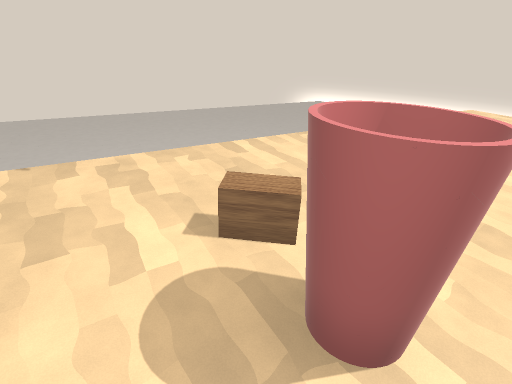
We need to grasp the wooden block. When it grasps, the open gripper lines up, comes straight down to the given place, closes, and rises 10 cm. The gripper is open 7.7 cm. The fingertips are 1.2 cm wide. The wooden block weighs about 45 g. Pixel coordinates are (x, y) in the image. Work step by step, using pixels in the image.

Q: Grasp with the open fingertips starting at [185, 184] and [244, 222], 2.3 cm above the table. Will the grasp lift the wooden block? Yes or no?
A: Way in: clear.
The fingers overlap it by 1.8 cm from their tips.
They meet a corner or a slope.
That's too steep for friction to hold.
Answer: No
